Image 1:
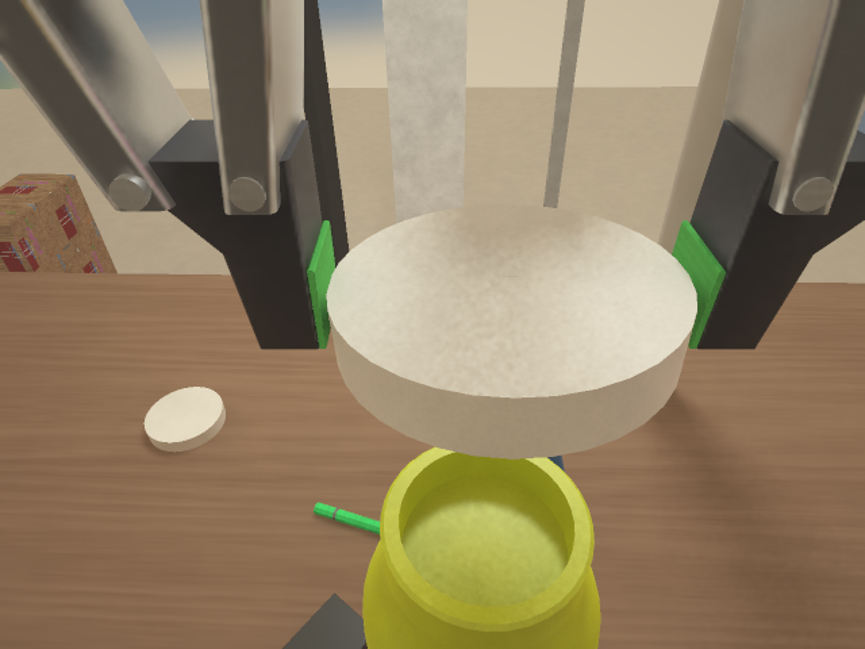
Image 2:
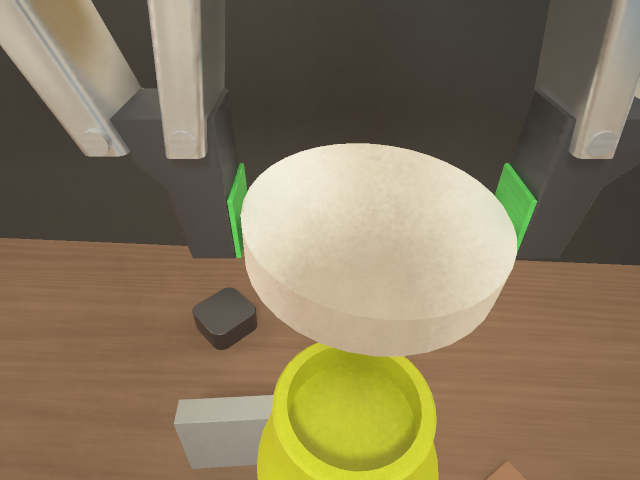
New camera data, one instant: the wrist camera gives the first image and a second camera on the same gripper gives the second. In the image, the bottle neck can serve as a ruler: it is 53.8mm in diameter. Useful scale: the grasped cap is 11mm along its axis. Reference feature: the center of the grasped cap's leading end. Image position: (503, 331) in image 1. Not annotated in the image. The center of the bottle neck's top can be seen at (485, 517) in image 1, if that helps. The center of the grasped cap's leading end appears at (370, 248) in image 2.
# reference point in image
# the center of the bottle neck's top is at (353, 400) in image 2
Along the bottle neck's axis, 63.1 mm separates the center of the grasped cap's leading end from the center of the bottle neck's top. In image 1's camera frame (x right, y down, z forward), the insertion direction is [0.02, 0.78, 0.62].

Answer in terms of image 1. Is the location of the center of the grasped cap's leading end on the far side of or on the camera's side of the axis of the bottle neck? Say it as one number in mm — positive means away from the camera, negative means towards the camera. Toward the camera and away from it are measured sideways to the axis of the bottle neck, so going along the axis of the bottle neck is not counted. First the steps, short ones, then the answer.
Image 1: lower end at (503, 331), bottle neck at (485, 517)
Image 2: lower end at (370, 248), bottle neck at (353, 400)
Let g be the gap along the axis, d the offset away from image 1's camera, and s the offset to the right in image 1
s ≈ 0.6 mm
In image 1 it looks 31.6 mm out along the axis: 0.54 g + 0.84 d = 31.6
In image 2 it looks 34.3 mm out along the axis: 0.51 g - 0.86 d - 0.03 s = 34.3
Solving: g = 62.7 mm, d = -2.7 mm
So: -2.7

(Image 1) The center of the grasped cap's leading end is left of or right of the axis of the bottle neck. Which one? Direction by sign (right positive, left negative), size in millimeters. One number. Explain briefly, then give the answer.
Lower end at (503, 331), bottle neck at (485, 517)
Gap along the axis ≈ 63.1 mm
Pushed straight on, it lands at (487, 527)
Its miss has a component of 2.3 px right
Scale that way ≈ 4.02 px/mm
Offset = 2.3 / 4.02 = 0.6 mm
So: +0.6

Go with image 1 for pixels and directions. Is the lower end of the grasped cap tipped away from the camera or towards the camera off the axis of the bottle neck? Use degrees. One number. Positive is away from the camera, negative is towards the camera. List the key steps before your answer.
If it were straight, the grasped cap would be seen about 51° from end-on
It's seen about 54° from end-on
Its upper end leans 54 - 51 = 3° away from the camera, so its lower end points towards the camera
So: -3
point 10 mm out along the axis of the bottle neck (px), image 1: (487, 494)
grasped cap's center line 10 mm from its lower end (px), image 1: (504, 283)
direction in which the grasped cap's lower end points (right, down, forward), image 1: [0.05, 0.82, 0.58]
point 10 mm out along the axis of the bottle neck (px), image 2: (356, 383)
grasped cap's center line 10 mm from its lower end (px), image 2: (376, 215)
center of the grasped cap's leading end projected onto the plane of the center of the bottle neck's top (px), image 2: (352, 392)
